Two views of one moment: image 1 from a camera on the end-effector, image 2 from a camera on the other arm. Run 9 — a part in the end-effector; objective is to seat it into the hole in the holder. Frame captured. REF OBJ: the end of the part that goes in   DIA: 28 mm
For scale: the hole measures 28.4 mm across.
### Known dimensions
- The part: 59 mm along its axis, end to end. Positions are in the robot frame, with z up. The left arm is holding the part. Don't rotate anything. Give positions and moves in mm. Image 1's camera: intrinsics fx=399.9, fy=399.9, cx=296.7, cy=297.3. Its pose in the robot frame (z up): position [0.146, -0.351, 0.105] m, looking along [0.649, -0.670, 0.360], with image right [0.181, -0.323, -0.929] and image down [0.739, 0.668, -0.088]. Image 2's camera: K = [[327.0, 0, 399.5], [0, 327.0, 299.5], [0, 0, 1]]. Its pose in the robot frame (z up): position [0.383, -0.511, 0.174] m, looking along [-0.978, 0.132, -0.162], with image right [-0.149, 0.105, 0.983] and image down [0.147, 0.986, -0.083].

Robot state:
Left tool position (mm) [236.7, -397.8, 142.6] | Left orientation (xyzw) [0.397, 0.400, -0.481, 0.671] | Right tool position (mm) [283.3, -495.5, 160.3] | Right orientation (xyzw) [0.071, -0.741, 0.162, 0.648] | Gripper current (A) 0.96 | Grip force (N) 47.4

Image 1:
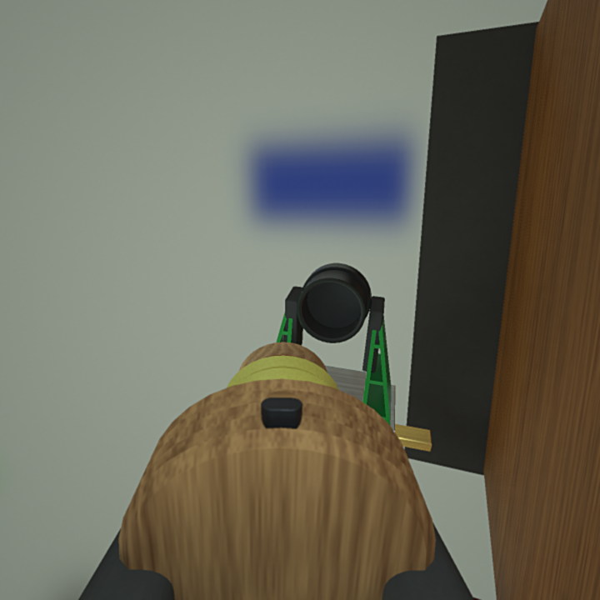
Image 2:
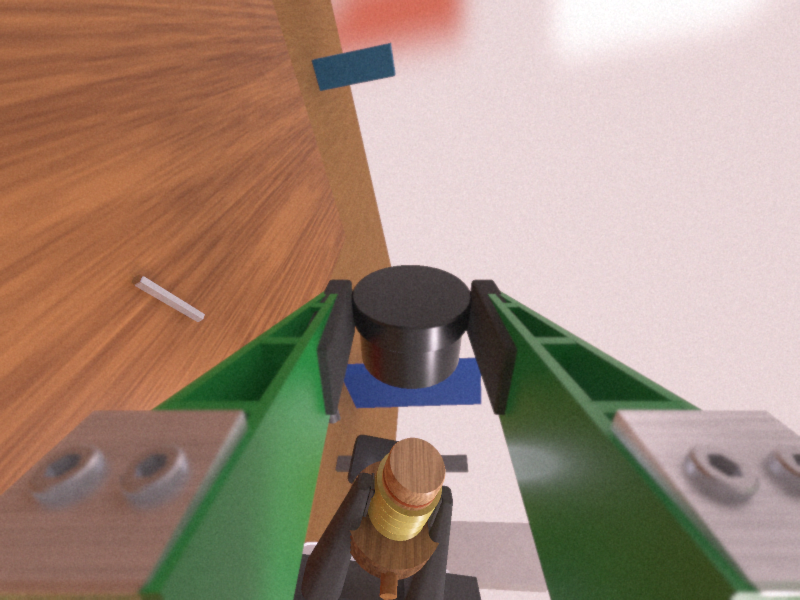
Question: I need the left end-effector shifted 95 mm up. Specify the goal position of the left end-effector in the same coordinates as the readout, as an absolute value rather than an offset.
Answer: [236.7, -397.8, 237.6]
